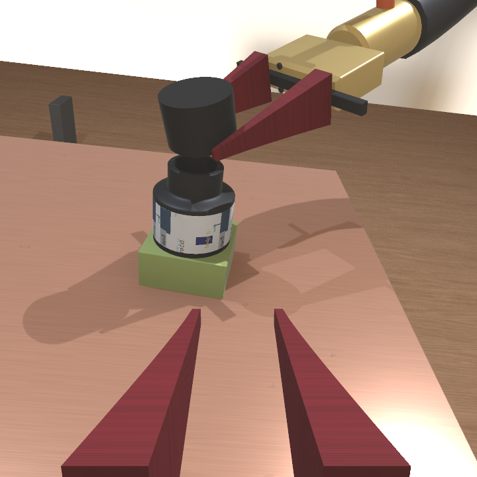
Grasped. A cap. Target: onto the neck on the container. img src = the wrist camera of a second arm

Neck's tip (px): (196, 163)
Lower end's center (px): (202, 139)
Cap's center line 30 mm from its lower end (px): (195, 94)
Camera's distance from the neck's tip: 29.3 cm
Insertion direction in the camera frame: [-0.11, 0.83, 0.54]
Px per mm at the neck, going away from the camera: 0.6
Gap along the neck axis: 22.3 mm
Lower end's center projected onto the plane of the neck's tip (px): (200, 170)

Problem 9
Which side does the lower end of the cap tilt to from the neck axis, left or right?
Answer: Right

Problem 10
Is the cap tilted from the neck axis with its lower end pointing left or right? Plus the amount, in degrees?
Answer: Right, 11°

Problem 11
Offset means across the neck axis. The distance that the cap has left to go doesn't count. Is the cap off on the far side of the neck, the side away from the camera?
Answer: No

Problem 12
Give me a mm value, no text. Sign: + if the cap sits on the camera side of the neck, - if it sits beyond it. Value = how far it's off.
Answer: 10.8

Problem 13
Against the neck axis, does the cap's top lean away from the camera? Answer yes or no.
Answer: No

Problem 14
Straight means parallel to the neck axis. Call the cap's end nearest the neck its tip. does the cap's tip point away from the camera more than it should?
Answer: yes
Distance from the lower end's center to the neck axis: 11.3 mm
